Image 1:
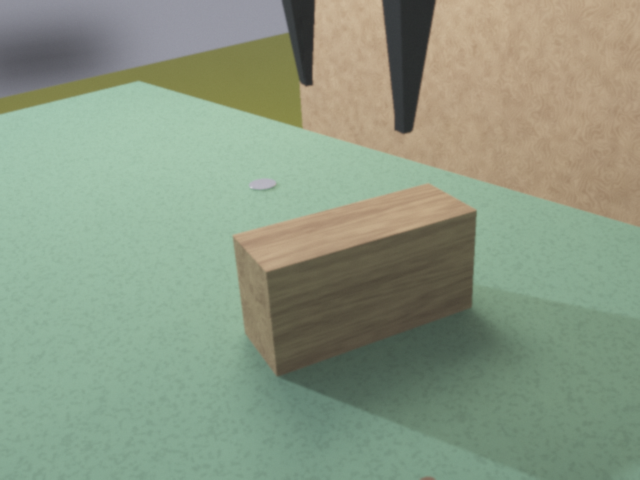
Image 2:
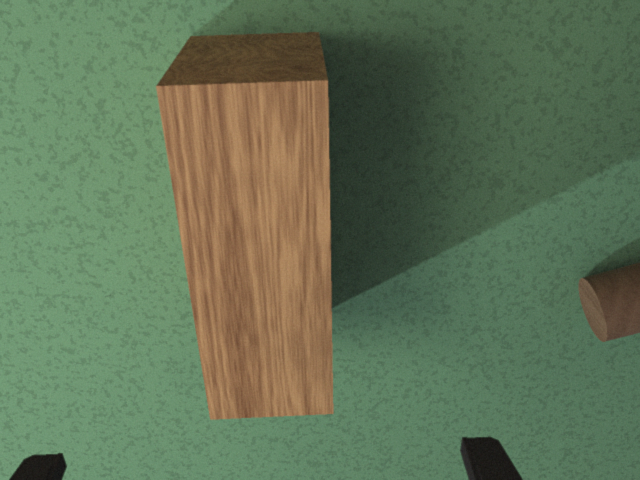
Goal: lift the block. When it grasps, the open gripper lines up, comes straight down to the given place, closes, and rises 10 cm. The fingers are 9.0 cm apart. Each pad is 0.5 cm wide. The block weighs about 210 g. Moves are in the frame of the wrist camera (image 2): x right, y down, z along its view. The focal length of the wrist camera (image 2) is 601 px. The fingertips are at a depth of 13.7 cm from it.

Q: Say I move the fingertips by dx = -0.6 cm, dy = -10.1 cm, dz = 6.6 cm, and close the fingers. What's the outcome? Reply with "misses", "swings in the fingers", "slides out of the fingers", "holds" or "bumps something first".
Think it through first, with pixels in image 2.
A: Open fingertips: (130, 87) and (397, 81)
Their height above the table: 2.0 cm
Way in: clear.
The fingers overlap it by 4.2 cm from their tips.
Width at the pads: 4.5 cm
Once gripped, the pads press on it head-on.
Weight: about 210 g
Center of mass: (263, 229), 5.0 cm horizontally from the middle of where it's gripped
The pads can hold that.
Answer: holds
